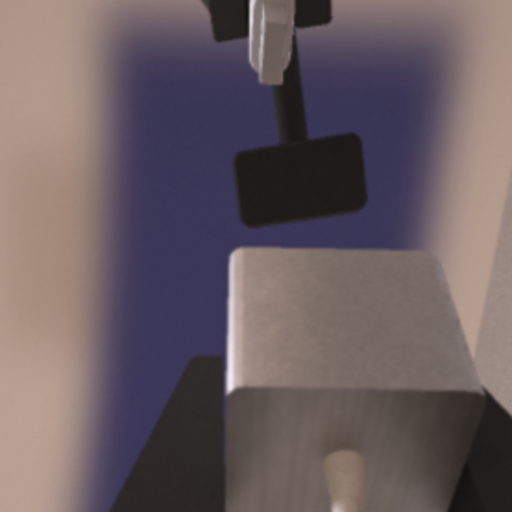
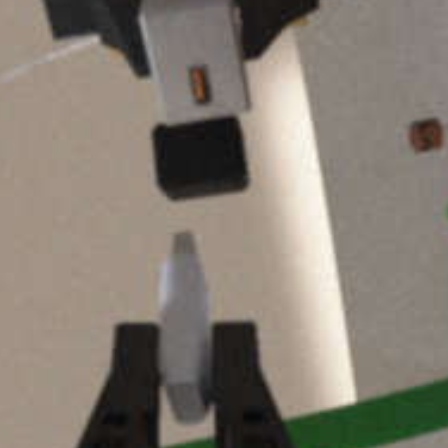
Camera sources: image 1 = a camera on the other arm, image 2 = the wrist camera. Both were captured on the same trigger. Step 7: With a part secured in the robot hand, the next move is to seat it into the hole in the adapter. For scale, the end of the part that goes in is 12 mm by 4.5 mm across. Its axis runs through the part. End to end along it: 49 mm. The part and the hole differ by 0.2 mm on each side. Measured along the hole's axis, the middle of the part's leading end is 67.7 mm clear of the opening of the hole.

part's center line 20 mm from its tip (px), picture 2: (186, 305)
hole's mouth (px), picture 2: (201, 85)
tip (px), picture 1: (273, 54)
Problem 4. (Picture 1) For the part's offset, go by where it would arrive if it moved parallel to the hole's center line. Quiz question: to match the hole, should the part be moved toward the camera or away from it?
Away from it
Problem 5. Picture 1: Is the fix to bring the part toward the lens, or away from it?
Away from the lens, 13 mm.
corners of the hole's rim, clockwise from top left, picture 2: (189, 68), (205, 65), (212, 102), (196, 105)
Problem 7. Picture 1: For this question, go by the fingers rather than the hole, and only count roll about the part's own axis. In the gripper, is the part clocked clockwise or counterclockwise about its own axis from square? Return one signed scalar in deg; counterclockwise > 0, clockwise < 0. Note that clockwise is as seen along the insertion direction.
11
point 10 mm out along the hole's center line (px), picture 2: (201, 99)
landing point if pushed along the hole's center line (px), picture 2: (188, 124)
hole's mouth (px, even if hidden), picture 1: (324, 315)
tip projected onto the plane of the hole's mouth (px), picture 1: (287, 240)
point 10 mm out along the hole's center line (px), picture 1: (319, 275)
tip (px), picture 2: (187, 252)
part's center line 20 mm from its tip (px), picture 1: (270, 20)
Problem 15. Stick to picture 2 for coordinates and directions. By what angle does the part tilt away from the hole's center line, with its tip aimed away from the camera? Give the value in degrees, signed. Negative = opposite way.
0
